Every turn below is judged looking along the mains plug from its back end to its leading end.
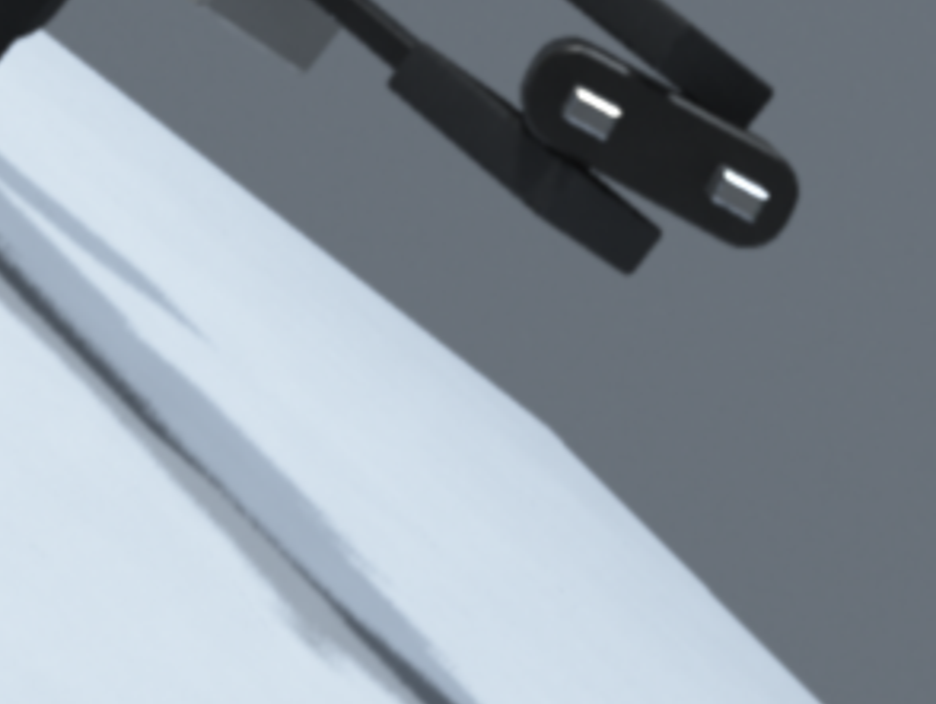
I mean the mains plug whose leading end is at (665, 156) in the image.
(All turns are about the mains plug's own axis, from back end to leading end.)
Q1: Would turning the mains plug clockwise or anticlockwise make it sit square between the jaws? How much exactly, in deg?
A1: Anticlockwise, 9°
